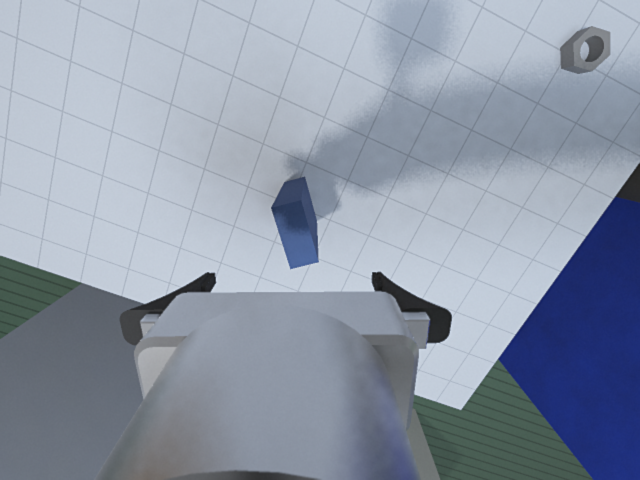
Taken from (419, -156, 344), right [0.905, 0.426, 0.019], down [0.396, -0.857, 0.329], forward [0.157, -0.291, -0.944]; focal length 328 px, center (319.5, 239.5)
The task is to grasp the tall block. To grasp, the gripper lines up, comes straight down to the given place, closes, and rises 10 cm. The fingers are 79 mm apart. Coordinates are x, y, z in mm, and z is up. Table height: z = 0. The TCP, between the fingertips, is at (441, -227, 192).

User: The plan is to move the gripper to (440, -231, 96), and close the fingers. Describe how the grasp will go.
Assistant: It's held firmly, and lifts cleanly.

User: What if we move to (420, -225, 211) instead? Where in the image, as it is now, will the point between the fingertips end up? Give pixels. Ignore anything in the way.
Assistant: (249, 273)

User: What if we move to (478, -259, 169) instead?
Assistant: (329, 326)

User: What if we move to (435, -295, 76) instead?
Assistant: (265, 281)

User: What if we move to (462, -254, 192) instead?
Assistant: (310, 333)

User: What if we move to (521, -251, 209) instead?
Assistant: (414, 387)

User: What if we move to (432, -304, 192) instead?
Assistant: (224, 381)

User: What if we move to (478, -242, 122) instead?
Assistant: (336, 272)

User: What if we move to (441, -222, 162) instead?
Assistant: (301, 248)
